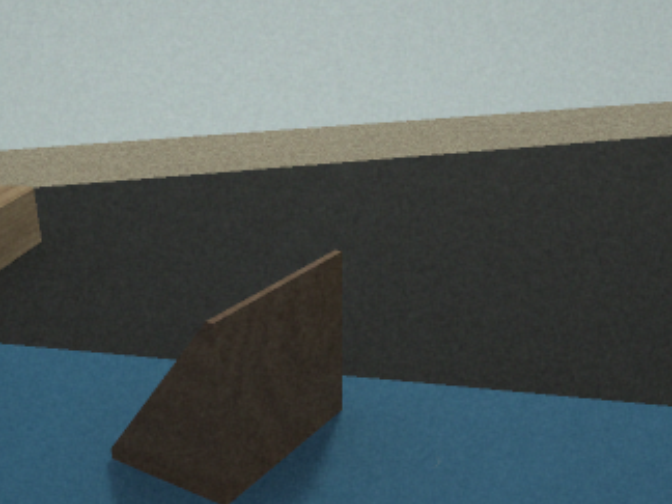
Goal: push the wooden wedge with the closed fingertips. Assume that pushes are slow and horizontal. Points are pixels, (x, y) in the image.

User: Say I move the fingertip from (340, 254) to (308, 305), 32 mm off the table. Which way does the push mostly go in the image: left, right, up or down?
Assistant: down

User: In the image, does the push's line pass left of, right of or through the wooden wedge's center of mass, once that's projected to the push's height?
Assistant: Right of it

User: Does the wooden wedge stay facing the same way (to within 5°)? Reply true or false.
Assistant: false
